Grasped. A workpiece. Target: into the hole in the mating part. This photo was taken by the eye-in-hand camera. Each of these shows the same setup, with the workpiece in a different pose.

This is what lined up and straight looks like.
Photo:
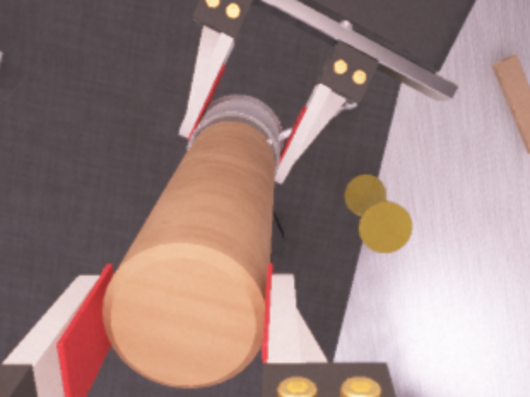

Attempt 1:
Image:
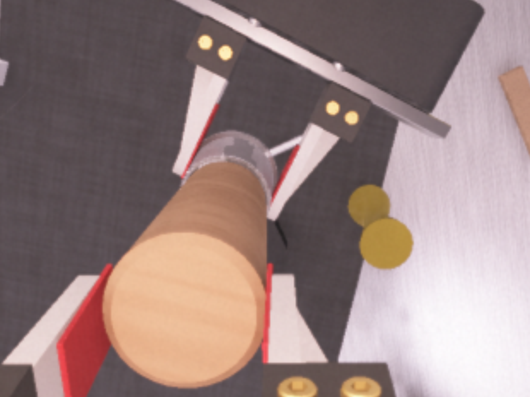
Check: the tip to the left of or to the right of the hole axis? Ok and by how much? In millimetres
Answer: 0.0 mm
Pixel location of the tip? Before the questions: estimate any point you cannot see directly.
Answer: [223, 203]
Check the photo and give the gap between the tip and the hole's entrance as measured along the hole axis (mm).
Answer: 3.5

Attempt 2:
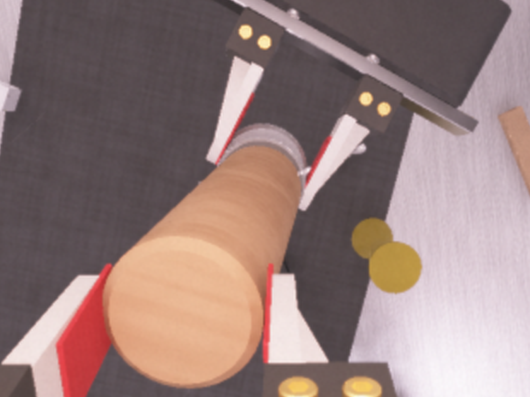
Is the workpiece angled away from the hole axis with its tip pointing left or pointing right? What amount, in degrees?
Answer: 5 deg right
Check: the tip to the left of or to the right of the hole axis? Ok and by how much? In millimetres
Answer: 0.1 mm left
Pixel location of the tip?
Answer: [258, 188]
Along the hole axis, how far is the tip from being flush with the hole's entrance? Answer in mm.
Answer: Can't tell exactly from nearly end-on: about 0 to 23 mm. A look from the side would settle it.

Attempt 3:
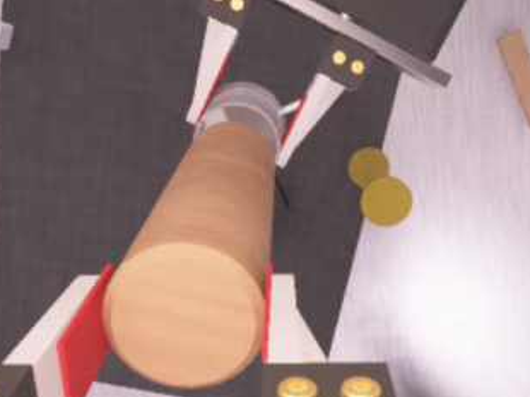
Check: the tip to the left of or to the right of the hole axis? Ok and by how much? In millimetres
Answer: 0.1 mm left
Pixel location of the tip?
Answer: [231, 163]
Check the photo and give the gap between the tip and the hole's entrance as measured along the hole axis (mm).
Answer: 22.1

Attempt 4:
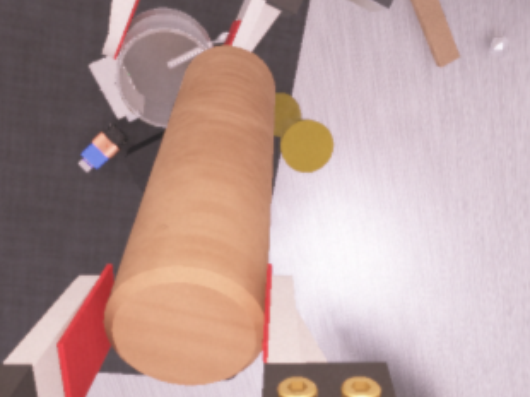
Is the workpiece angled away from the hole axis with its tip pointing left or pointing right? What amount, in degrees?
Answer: 10 deg right
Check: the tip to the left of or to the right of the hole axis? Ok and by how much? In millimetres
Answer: 20.3 mm right
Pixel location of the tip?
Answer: [229, 88]
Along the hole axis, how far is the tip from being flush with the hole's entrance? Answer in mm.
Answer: Can't tell exactly from nearly end-on: about 0 to 22 mm. A look from the side would settle it.

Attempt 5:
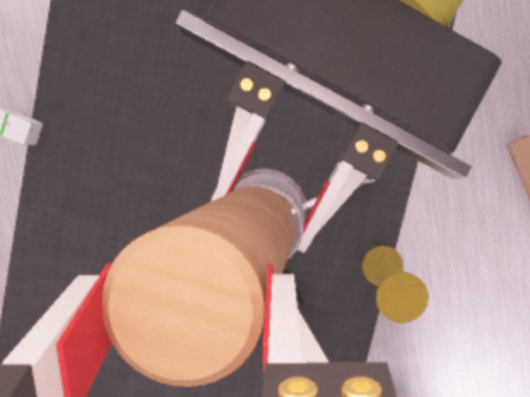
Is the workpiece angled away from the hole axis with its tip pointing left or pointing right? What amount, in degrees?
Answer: 2 deg right
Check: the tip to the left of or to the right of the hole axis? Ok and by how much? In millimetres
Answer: 1.1 mm left
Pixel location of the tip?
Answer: [253, 228]
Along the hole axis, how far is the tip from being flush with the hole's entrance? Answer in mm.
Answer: Can't tell exactly from nearly end-on: about 5 to 31 mm. A look from the side would settle it.

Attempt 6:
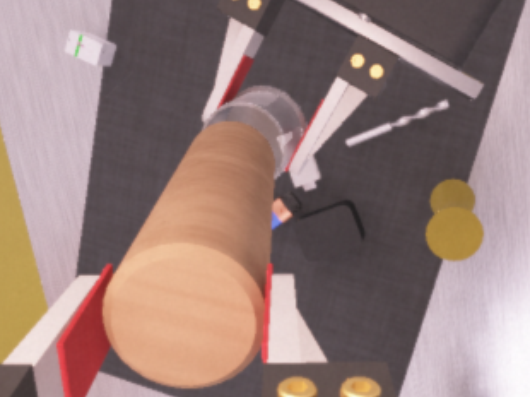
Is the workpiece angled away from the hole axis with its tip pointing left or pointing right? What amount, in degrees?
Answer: 14 deg left
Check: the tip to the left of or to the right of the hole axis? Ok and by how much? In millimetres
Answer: 0.1 mm right
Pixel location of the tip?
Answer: [231, 163]
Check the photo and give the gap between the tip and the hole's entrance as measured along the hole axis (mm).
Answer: 13.3

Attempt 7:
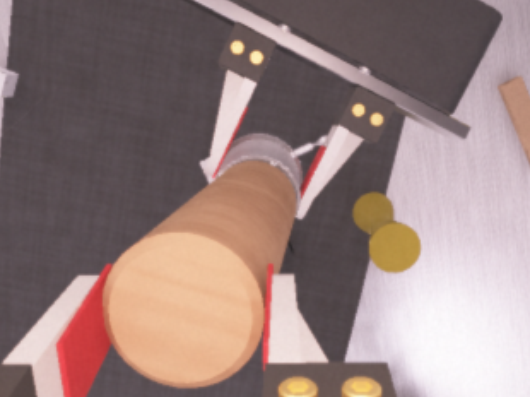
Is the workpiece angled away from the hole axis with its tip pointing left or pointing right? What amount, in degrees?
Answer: 5 deg right
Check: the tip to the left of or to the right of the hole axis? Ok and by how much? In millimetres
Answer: 0.5 mm left
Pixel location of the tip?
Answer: [254, 202]
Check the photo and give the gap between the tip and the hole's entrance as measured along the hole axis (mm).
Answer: 12.4
